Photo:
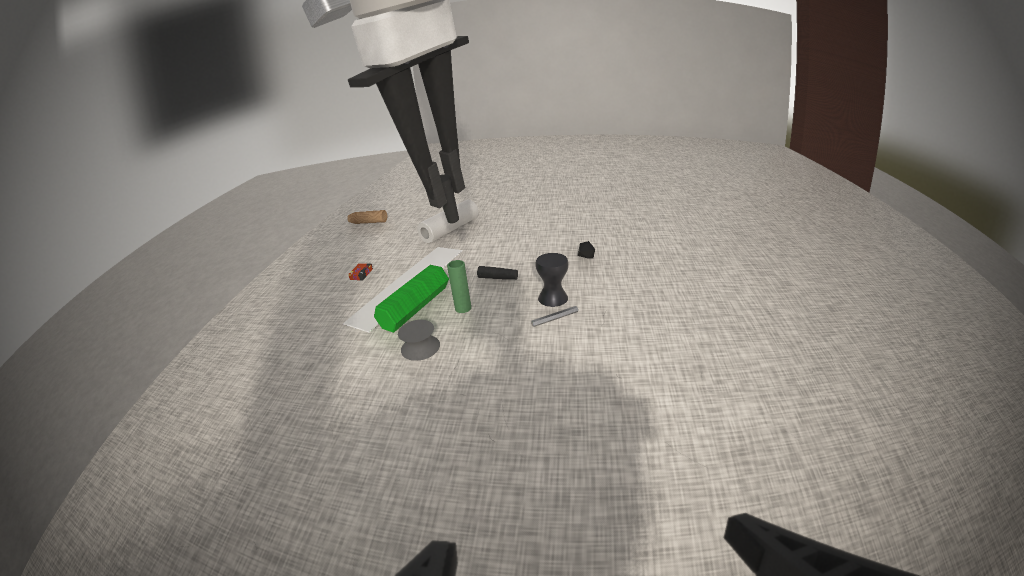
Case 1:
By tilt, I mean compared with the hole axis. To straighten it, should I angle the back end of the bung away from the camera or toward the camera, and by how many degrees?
Away from the camera, 14.0 degrees
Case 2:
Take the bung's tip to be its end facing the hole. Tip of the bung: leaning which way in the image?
Right
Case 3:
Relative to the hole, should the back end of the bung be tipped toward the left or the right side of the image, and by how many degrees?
Toward the right side, 5.8 degrees
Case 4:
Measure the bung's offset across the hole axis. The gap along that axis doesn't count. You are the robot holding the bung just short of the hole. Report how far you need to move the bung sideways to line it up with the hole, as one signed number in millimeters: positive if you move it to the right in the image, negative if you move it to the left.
-3.8 mm
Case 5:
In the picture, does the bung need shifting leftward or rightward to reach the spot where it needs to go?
It needs shifting leftward.
